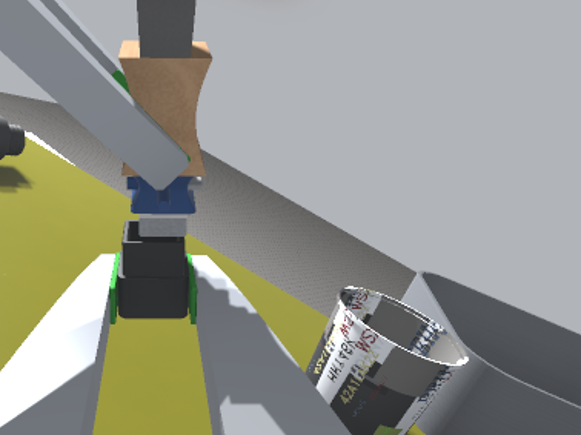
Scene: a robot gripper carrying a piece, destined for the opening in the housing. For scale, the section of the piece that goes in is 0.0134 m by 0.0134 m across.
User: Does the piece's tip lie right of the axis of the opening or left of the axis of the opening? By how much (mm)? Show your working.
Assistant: Tip at (162, 226), opening at (153, 230)
Gap along the axis ≈ 1.5 mm
Pushed straight in, it lands at (162, 230)
Its miss has a component of 9.0 px right
Scale that way ≈ 3.37 px/mm
Offset = 9.0 / 3.37 = 2.7 mm
=> 2.7 mm right

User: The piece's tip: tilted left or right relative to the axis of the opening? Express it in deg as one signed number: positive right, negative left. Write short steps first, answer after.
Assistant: Tip at (162, 226)
50 mm back along its center line: (164, 49)
If it were straight, that would be at (164, 46)
The difference has a component of 0.1 px left
At about 3.94 px/mm, that's 0.1 / 3.94 = 0.0 mm
Its rear end leans asin(0.0 / 50) = 0° that way
=> 0
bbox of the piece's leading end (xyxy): [140, 216, 185, 236]
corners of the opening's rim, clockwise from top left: (129, 221), (177, 221), (179, 241), (127, 240)
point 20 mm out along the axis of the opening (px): (153, 165)
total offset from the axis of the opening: 2.7 mm
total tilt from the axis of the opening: 6°
